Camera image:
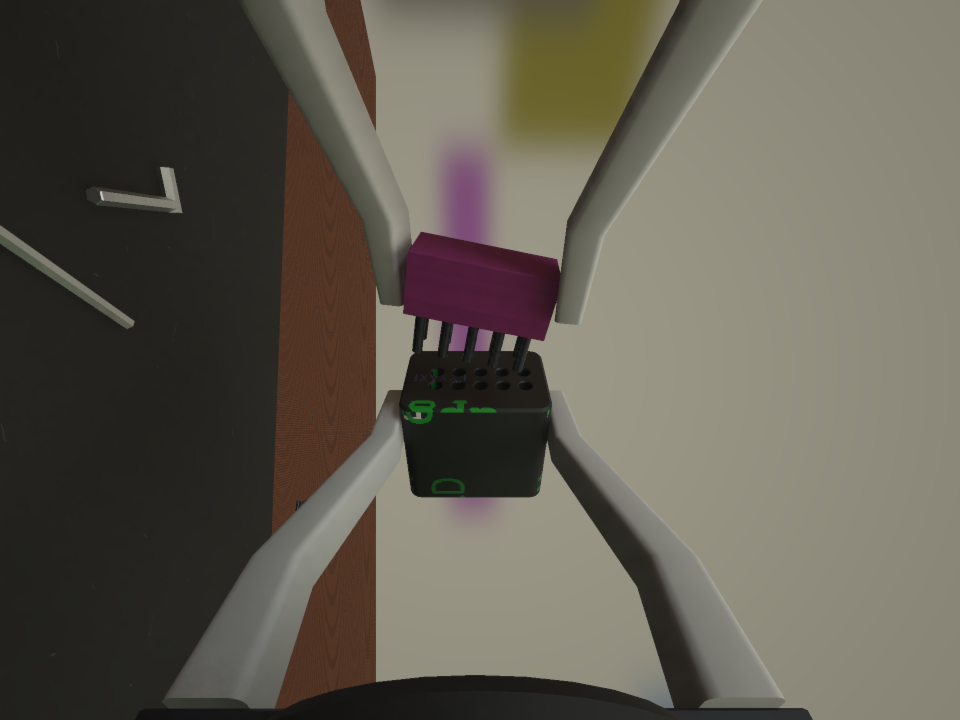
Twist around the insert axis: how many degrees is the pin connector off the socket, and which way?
5°, clockwise
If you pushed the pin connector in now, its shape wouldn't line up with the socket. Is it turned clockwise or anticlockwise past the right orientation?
It's turned clockwise past it.
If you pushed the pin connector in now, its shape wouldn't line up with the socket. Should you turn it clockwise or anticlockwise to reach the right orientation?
Turn it anticlockwise.
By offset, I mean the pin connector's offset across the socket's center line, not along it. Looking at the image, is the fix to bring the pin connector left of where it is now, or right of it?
The fix is to bring it right.
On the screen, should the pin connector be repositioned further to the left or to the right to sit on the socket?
It should be repositioned further to the right.
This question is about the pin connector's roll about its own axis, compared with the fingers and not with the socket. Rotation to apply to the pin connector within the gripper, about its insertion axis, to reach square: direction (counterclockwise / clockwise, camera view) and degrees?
clockwise, 8°
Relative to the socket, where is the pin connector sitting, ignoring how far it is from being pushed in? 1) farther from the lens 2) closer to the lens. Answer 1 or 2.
2
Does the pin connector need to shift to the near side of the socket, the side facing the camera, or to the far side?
far
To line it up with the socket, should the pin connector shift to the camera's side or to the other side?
the other side
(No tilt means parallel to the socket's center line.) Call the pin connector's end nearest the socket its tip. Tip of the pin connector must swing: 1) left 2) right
2
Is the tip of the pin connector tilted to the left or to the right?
The tip is tilted to the left.
